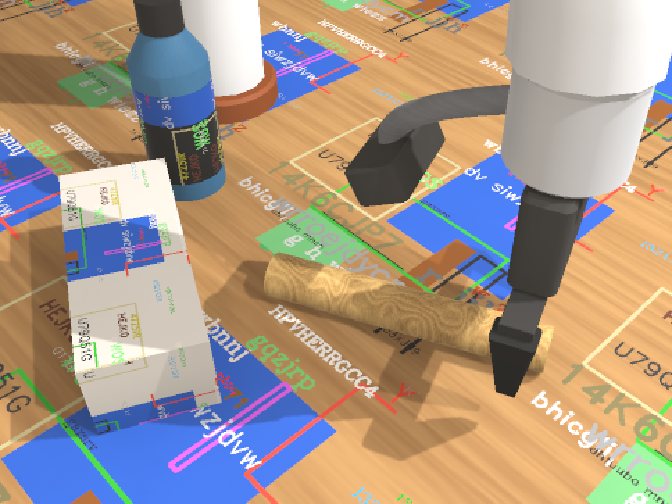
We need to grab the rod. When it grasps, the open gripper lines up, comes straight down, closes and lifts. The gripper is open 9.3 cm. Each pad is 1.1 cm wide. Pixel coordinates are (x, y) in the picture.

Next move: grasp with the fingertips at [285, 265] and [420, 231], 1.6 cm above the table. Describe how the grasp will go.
A finger hits the rod on the way in.
